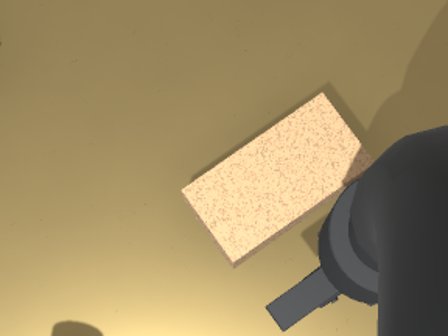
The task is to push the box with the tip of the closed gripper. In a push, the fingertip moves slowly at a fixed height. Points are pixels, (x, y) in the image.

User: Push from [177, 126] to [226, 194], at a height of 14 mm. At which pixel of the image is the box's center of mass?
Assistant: [277, 182]

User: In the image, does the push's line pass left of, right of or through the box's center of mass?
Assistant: Left of it

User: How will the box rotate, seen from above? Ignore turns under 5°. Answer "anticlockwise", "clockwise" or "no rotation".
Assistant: anticlockwise
